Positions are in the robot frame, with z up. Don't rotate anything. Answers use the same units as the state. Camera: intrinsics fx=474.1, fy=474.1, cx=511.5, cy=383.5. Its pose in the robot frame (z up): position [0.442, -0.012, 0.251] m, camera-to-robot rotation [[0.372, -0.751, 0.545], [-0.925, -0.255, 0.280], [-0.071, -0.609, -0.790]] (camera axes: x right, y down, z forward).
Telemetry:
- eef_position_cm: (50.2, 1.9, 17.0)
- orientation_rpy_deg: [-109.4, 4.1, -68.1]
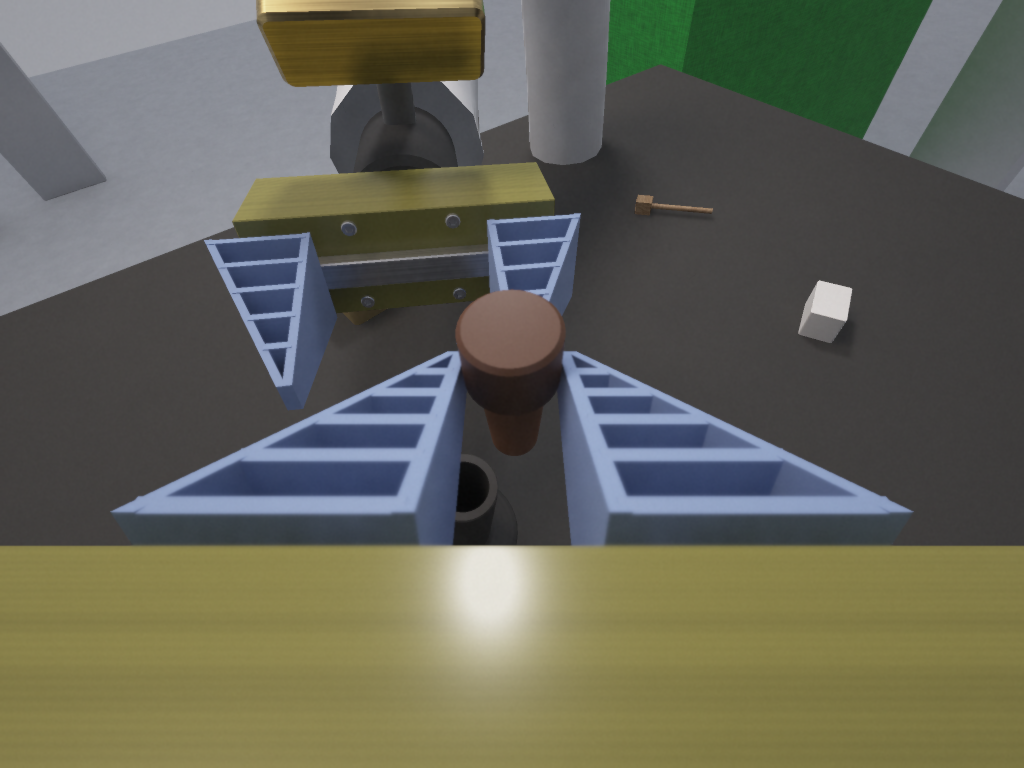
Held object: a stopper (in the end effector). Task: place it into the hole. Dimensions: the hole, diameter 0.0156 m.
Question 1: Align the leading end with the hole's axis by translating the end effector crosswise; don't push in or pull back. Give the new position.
(49.1, 2.9, 17.1)

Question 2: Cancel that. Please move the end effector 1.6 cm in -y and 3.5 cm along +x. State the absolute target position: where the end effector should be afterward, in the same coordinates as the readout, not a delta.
(53.7, 0.3, 17.0)
